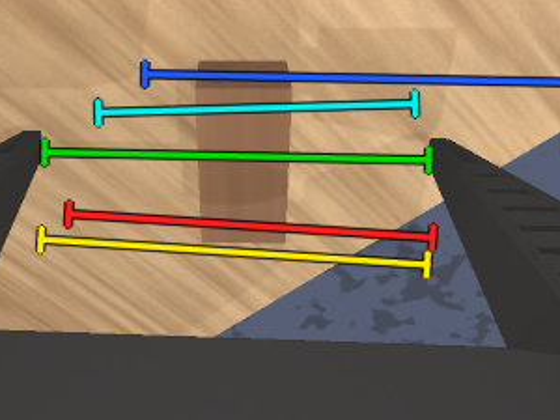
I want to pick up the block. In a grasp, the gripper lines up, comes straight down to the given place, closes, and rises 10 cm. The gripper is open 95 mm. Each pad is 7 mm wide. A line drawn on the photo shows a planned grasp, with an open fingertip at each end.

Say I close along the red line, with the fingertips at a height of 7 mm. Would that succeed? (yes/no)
yes
